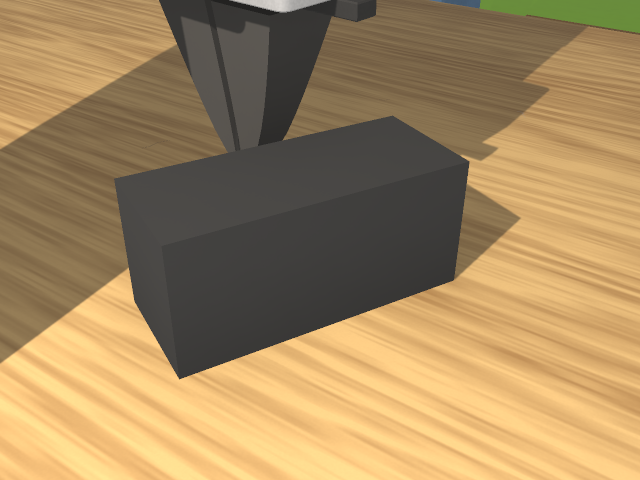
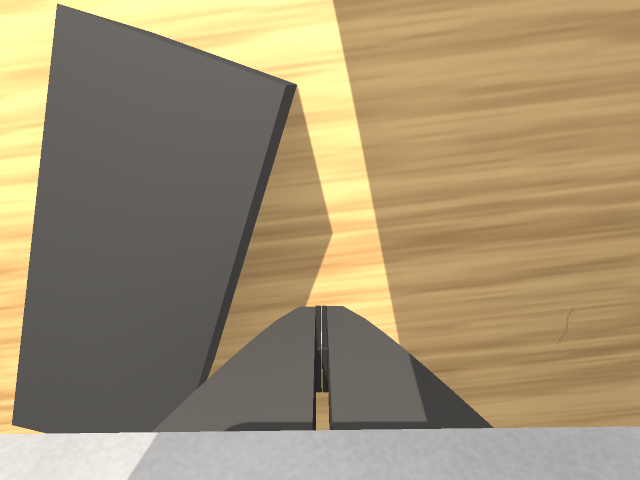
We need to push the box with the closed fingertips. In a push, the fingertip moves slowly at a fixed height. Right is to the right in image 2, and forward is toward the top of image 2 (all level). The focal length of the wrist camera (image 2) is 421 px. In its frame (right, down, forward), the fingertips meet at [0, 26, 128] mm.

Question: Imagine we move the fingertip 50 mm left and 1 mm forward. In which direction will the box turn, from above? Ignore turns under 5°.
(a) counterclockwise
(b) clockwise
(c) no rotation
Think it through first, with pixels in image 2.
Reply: The push goes from [321, 325] to [156, 322].
In image 2, it goes mostly left.
The center of mass is at [163, 243]. Projected to the push's height, it's at [154, 253].
The push's line passes below the center of mass.
Pushing left, below the center of mass, turns it clockwise.
Answer: b
